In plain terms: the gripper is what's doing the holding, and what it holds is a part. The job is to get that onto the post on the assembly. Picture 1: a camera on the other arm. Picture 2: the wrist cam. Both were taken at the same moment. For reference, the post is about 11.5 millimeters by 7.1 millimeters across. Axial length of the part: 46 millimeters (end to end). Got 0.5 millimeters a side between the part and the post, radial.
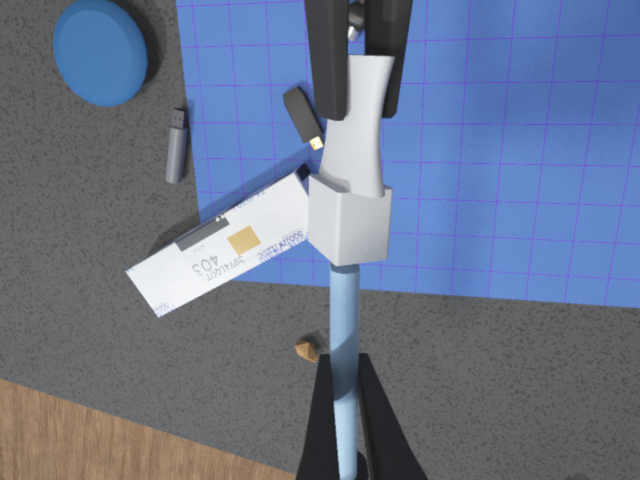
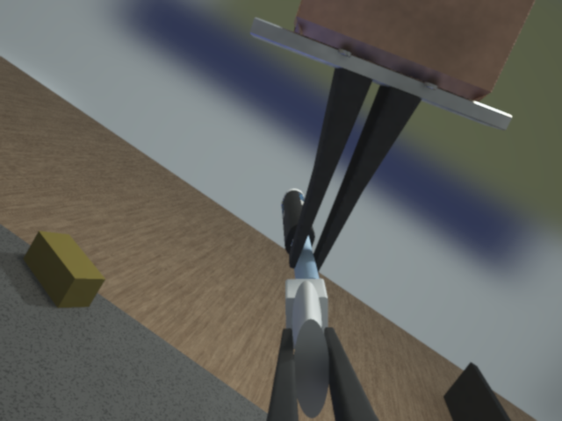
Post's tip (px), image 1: (344, 264)
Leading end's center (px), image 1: (346, 249)
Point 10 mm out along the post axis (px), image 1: (344, 225)
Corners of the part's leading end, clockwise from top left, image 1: (306, 240), (355, 235), (389, 259), (335, 267)
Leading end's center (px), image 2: (304, 302)
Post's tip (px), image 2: (309, 291)
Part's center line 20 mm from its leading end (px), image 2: (307, 327)
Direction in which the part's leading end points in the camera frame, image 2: [0.01, -0.21, 0.98]
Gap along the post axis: 3 mm
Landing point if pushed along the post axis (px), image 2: (304, 299)
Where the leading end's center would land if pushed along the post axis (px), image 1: (346, 259)
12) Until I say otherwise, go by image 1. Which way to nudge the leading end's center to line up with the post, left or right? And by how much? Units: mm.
0 mm
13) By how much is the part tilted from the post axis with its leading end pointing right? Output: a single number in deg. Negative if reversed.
-2
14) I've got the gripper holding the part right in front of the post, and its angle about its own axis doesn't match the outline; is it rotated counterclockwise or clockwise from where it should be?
It's rotated 21° counterclockwise from where it should be.
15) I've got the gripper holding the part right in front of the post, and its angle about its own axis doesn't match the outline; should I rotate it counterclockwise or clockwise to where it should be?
Rotate it 21° clockwise.
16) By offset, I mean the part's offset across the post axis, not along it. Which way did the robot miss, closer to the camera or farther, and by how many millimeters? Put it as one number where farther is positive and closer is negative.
+3 mm
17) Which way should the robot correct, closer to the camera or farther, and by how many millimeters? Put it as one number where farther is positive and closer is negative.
-3 mm
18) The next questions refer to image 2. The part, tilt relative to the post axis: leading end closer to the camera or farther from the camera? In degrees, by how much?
2° farther
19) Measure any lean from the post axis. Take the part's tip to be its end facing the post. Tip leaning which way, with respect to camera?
Away from the camera.
